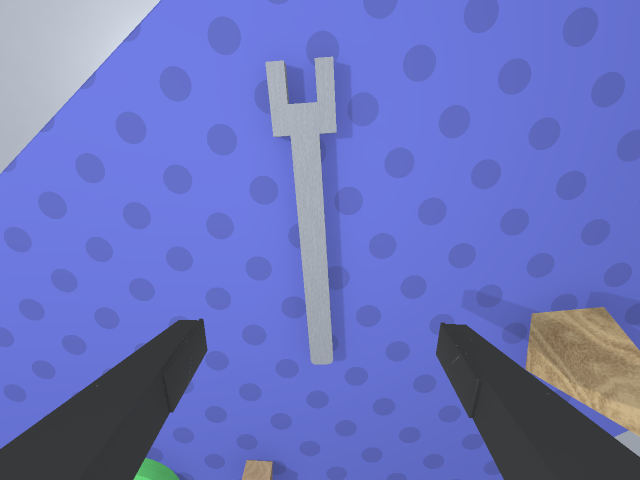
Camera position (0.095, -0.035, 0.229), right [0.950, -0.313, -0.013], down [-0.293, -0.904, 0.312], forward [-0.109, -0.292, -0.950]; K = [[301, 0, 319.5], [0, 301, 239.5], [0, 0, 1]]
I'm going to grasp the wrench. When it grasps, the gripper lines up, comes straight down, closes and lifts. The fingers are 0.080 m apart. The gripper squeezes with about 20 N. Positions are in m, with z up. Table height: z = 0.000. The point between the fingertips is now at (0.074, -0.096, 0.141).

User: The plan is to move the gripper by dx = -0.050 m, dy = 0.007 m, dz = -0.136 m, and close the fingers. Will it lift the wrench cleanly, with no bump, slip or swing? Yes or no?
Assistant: No
